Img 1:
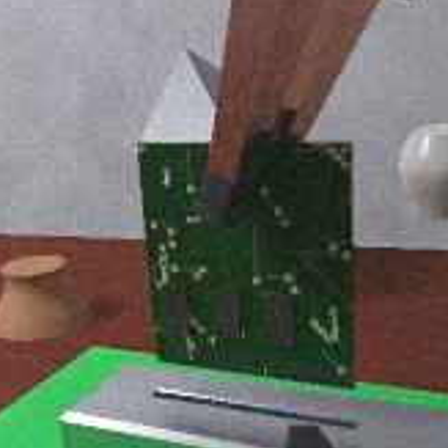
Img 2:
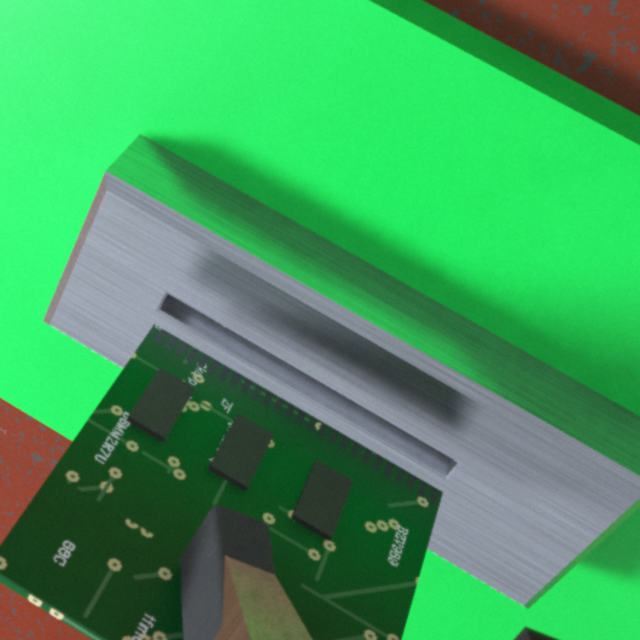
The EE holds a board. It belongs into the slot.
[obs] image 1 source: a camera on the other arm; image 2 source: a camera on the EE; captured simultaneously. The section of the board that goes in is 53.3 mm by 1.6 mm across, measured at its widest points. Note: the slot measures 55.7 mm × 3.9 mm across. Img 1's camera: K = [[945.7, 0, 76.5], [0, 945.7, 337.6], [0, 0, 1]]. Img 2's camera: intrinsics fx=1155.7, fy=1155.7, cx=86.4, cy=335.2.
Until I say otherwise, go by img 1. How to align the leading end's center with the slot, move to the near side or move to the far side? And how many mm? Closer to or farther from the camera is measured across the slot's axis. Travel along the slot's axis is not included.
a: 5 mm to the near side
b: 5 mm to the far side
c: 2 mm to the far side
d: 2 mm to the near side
d
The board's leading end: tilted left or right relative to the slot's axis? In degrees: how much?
0°
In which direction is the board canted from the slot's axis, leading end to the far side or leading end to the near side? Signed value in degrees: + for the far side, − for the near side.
0
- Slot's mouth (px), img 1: (249, 407)
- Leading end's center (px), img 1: (250, 374)
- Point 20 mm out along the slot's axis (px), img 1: (244, 335)
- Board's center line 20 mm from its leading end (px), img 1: (246, 300)
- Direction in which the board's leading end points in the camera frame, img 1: [0.12, 0.92, 0.37]
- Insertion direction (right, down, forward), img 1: [0.13, 0.92, 0.37]
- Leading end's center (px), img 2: (294, 409)
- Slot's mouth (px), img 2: (304, 385)
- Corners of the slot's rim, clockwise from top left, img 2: (166, 294), (457, 463), (445, 478), (158, 310)
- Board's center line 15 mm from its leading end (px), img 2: (267, 465)
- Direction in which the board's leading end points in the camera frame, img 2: [0.41, -0.53, 0.74]
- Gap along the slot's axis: 9 mm
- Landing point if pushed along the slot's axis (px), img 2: (309, 379)
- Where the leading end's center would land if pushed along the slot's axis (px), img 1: (252, 404)
